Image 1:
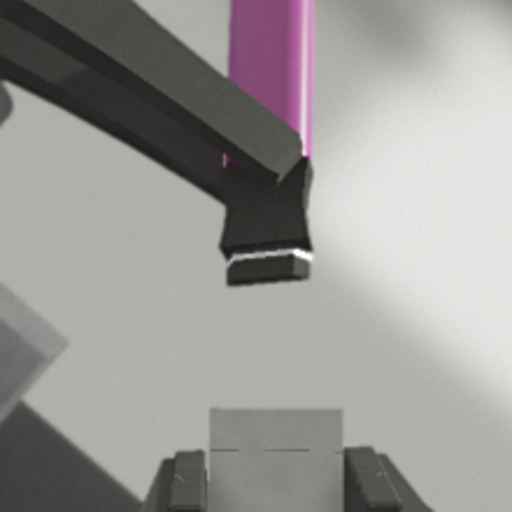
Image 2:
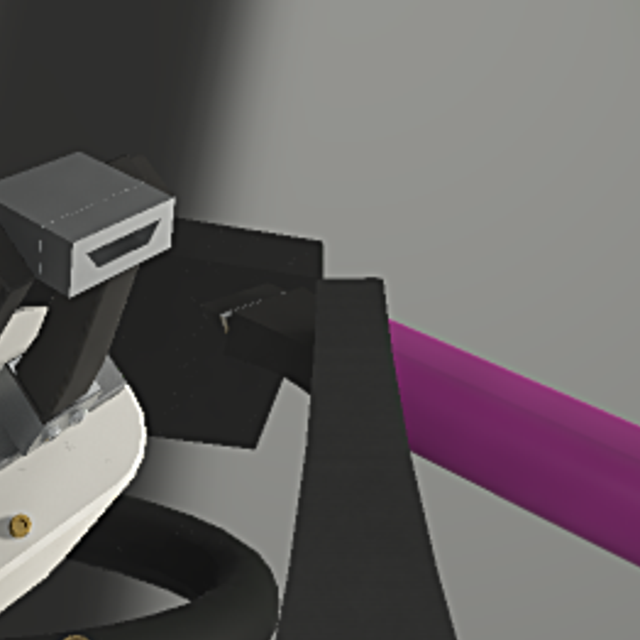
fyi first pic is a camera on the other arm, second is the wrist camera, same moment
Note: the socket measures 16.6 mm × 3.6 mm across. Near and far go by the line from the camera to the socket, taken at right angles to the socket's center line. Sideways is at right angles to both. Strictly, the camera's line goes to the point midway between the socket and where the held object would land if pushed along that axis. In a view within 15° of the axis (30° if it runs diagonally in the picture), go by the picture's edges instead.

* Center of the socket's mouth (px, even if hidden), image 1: [276, 413]
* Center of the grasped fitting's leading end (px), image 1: [265, 280]
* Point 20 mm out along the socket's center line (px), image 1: [277, 304]
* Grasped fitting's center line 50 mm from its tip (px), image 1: [270, 47]
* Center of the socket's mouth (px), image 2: [124, 245]
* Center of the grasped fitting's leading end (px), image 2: [232, 304]
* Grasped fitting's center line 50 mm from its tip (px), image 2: [542, 448]
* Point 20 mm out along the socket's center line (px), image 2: [216, 294]
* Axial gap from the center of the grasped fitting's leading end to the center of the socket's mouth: 25.1 mm
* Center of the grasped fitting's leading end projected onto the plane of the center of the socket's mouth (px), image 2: [114, 240]
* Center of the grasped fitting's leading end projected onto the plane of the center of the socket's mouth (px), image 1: [263, 415]
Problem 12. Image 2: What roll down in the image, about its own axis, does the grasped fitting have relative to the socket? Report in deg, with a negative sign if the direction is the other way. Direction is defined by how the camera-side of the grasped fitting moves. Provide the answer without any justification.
-11
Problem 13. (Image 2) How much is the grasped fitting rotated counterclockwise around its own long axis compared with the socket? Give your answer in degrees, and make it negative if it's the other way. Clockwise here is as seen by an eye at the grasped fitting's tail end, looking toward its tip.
-11
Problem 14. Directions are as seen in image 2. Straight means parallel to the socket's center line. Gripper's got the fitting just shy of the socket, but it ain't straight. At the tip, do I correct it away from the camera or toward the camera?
Toward
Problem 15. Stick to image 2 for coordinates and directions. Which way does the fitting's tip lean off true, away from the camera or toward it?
Away
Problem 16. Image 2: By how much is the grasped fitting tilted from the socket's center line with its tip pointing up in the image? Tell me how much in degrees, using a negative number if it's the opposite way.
-3
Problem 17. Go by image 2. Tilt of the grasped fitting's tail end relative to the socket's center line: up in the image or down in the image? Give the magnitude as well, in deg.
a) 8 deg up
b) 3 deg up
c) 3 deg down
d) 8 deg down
b
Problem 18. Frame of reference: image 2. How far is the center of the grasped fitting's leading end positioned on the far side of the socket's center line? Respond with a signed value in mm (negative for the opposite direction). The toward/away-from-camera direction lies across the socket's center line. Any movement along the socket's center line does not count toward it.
-2.9
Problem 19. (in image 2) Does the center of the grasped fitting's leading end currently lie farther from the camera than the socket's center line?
No
